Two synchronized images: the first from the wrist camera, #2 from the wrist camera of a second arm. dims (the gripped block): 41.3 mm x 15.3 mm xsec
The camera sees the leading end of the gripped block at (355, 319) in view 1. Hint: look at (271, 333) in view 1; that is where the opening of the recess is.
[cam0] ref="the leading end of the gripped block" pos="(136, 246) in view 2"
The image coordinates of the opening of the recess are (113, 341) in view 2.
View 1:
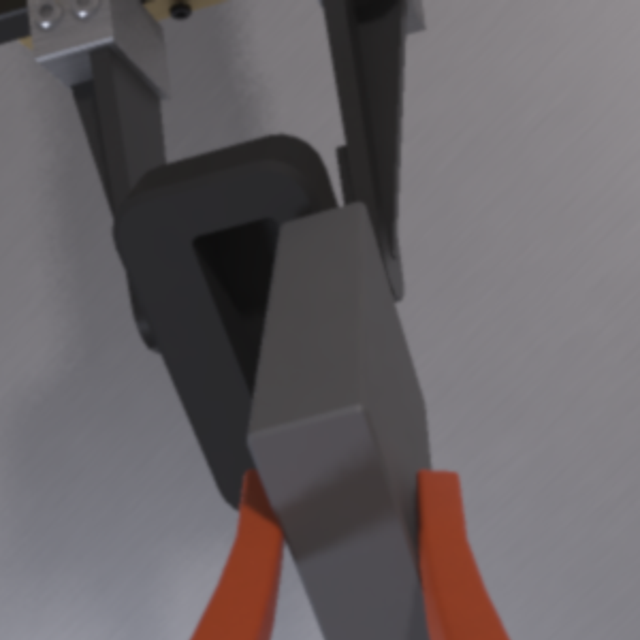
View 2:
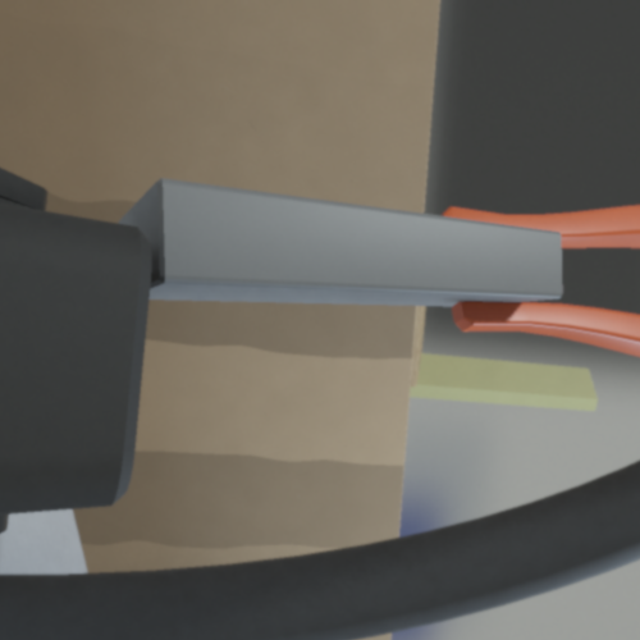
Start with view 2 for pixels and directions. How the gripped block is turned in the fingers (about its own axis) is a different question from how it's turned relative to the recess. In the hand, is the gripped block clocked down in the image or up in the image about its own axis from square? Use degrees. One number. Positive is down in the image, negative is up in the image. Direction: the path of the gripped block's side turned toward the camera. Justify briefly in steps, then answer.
Across its leading end, its midline runs from (134, 204) to (137, 288)
Square in the fingers, that would run from (132, 208) to (139, 285)
So it's rolled about 17° down in the image
Final answer: +17
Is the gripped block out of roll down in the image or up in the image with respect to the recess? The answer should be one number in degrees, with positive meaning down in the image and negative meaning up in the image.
-1
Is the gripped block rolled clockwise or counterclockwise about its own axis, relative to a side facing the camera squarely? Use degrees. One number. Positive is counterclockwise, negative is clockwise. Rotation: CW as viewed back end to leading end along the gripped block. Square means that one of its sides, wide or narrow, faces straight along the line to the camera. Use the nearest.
-7
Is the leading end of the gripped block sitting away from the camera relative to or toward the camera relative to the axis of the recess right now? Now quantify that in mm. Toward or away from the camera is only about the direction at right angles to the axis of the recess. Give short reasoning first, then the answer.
View 2: leading end at (136, 246), recess at (113, 341)
View 1: leading end at (355, 319), recess at (271, 333)
Let g be the gap along the axis, d the offset away from view 2's camera, and s the offset downward in view 2
s ≈ -16.1 mm
In view 2 it looks 1.8 mm out along the axis: 0.99 g - 0.11 d - 0.01 s = 1.8
In view 1 it looks -7.4 mm out along the axis: 0.46 g + 0.68 d + 0.58 s = -7.4
Solving: g = 1.8 mm, d = 1.6 mm
Final answer: 1.6 mm away
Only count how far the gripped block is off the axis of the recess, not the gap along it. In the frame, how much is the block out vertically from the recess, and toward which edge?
16.1 mm, toward the top edge
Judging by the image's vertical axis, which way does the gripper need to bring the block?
Down
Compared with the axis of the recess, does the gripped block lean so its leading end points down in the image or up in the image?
Down
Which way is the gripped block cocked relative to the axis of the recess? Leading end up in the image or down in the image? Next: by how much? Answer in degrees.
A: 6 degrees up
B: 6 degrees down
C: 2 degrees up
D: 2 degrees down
B
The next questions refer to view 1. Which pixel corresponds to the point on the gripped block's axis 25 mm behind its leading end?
(355, 380)
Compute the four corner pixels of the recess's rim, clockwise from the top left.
(188, 238), (275, 215), (348, 422), (268, 440)
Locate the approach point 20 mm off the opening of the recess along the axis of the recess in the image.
(253, 385)
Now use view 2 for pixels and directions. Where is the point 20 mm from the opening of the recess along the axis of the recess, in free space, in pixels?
(246, 350)
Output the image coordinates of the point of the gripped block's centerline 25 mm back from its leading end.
(292, 257)
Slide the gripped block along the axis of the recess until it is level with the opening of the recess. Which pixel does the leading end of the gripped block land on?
(122, 244)
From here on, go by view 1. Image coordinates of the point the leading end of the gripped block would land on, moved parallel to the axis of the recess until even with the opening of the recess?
(356, 315)
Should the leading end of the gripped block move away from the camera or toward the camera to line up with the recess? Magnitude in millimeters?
8.4 mm away
